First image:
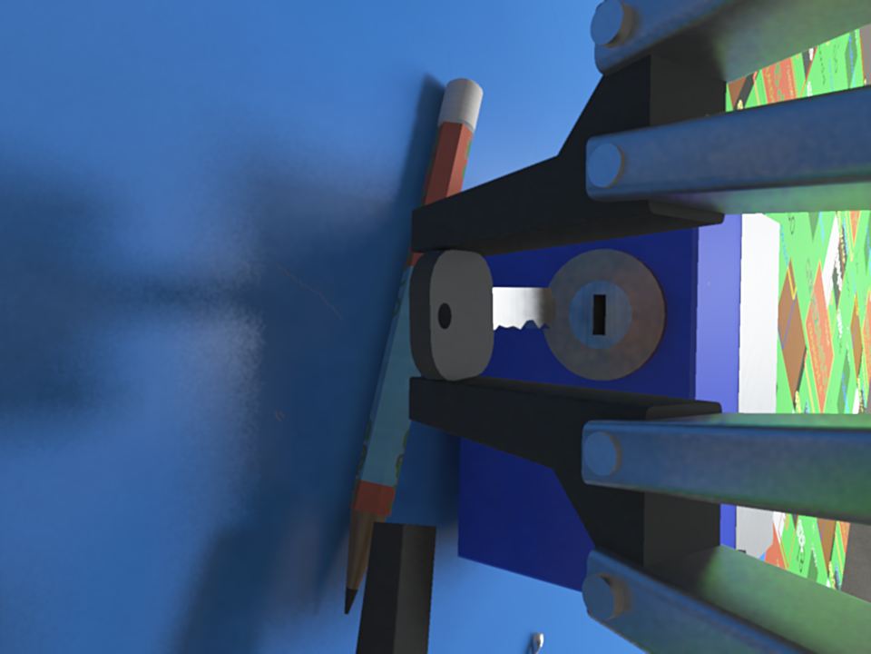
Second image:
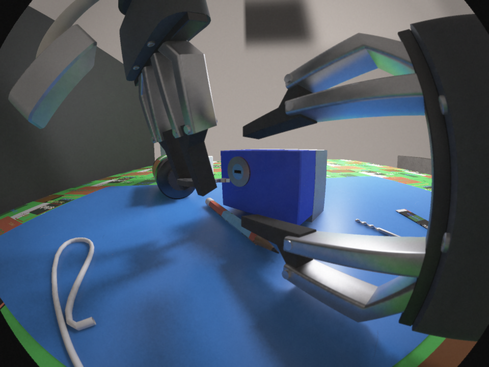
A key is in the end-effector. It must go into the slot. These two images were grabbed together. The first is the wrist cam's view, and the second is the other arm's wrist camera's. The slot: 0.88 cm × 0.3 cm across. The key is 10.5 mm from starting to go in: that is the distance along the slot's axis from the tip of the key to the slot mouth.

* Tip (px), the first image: (549, 308)
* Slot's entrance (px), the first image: (599, 314)
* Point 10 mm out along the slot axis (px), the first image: (577, 313)
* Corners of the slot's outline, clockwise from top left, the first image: (593, 294), (606, 294), (605, 335), (592, 335)
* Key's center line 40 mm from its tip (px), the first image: (451, 315)
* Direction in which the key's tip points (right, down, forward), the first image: [0.53, -0.05, 0.85]
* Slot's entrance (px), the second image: (237, 171)
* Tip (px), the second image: (228, 179)
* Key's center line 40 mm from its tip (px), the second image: (191, 182)
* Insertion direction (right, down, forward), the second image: [0.66, -0.15, 0.74]
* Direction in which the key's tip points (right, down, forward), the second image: [0.61, -0.04, 0.79]
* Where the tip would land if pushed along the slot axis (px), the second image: (237, 178)
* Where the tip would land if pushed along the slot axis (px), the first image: (573, 310)
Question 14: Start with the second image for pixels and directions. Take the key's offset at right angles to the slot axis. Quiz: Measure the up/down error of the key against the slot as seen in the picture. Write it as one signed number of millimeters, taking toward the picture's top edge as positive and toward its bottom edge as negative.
-5.8 mm
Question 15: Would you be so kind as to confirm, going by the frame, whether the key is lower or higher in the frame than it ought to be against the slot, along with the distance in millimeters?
Lower, 5.8 mm
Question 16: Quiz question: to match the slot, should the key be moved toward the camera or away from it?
Toward it
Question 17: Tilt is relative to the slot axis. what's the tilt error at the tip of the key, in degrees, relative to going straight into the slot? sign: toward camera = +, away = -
-5°
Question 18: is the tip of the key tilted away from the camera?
yes
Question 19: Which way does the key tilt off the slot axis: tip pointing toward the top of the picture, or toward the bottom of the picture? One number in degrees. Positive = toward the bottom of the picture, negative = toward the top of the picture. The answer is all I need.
6
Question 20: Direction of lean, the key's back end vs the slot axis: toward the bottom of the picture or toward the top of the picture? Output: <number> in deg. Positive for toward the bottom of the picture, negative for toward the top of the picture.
-6
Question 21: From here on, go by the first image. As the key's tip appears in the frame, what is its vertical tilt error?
Tip tilted up
